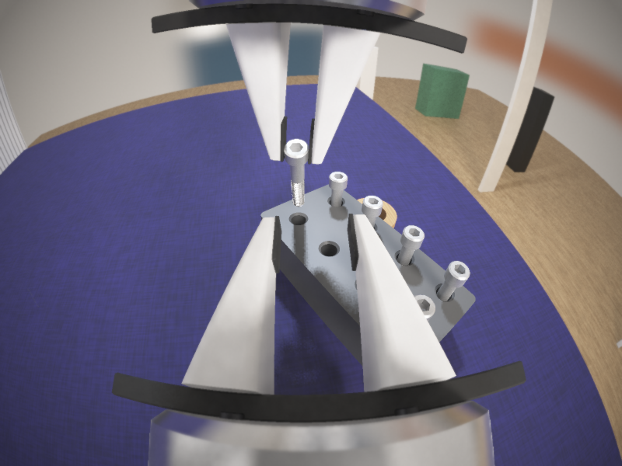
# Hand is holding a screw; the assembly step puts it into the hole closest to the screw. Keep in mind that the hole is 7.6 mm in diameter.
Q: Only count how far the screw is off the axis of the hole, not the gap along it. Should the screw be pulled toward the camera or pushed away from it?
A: pulled
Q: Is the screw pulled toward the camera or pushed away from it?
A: pushed
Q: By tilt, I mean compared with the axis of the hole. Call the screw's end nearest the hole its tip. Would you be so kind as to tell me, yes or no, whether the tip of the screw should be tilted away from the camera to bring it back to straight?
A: No
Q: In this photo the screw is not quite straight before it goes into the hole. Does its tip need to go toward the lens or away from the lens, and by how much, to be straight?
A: Toward the lens, 21°
